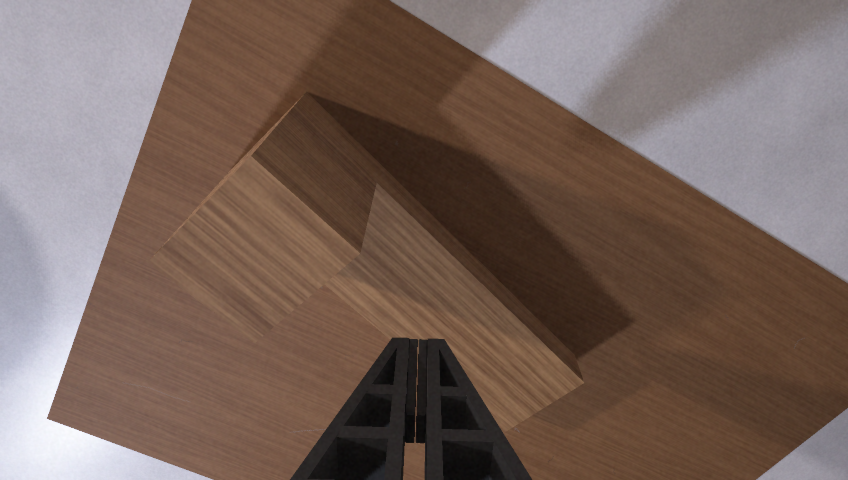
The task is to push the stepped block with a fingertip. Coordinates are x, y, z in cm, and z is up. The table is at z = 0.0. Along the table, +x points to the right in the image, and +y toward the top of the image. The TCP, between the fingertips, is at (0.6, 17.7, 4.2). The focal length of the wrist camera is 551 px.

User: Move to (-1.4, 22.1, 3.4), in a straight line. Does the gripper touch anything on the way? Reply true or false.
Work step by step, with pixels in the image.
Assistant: Path of the gripper's tip: (417, 352) to (335, 193)
Height above the table: 4.2 cm to 3.4 cm
After 2.5 cm, a finger hits the stepped block at (316, 288).
Answer: true

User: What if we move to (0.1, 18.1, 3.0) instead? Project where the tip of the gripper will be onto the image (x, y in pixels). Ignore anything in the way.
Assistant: (402, 318)

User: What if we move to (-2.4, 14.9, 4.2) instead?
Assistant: (316, 427)

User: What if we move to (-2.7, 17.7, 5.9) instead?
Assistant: (281, 396)

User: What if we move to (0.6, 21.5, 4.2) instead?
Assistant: (417, 231)
